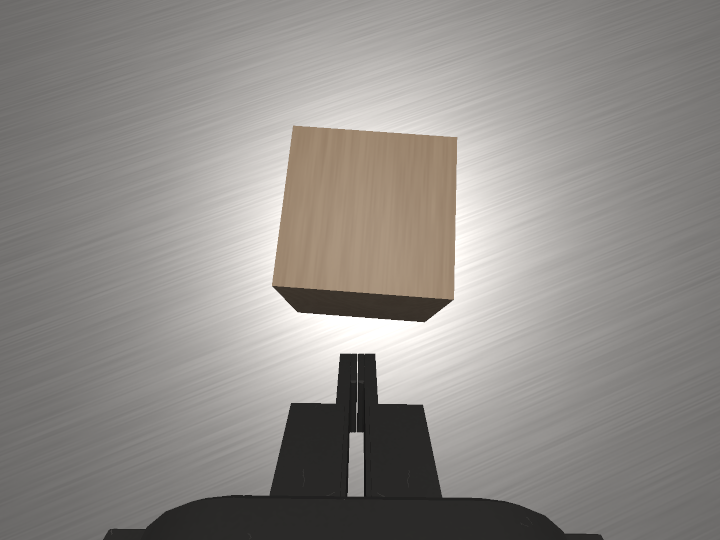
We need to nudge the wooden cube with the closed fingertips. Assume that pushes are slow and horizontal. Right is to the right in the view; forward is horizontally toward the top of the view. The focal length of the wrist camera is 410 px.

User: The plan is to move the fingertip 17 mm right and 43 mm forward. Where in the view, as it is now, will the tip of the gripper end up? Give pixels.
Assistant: [406, 247]

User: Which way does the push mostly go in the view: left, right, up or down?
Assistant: up

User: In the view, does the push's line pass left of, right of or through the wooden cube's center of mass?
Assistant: Right of it

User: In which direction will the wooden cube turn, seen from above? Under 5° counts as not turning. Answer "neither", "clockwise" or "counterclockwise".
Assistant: counterclockwise
